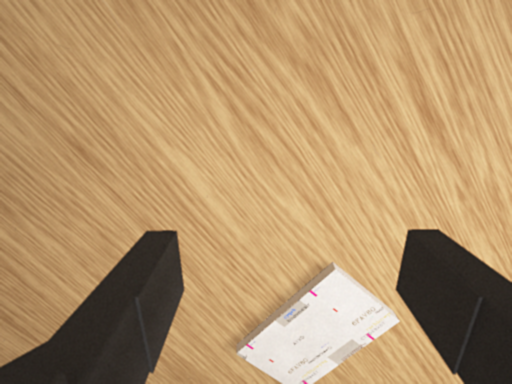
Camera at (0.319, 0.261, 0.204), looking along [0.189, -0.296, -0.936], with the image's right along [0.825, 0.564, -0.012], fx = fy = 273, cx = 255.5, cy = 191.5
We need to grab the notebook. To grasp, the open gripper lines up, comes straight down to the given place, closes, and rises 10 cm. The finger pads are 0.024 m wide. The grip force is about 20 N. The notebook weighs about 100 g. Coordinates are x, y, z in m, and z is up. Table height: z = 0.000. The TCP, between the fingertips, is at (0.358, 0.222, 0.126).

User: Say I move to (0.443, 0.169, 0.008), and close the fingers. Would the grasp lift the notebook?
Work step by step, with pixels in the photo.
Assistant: Open fingertips: (275, 271) and (361, 270)
Their height above the table: 0.008 m
Way in: clear.
The fingers overlap it by 0.003 m from their tips.
They meet a corner or a slope.
That's too steep for friction to hold.
Answer: No.

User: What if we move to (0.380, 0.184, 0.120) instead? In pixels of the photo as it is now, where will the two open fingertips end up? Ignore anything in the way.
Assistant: (185, 341) and (364, 342)

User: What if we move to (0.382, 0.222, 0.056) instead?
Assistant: (247, 211) and (372, 210)
